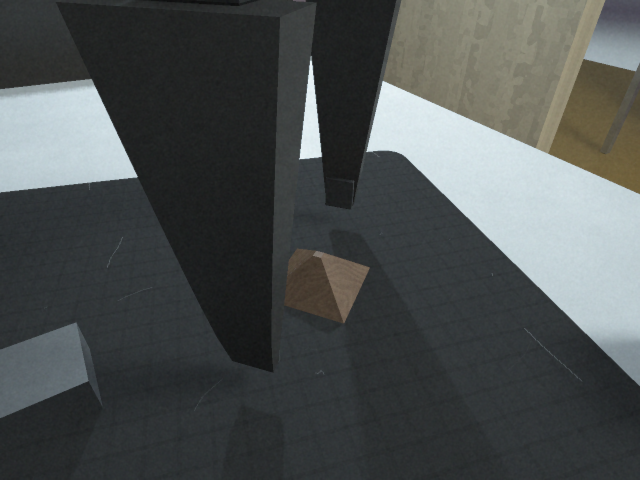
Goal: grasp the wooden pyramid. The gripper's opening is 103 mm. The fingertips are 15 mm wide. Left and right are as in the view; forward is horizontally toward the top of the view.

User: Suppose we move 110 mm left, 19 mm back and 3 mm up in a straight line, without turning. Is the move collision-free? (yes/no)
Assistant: no
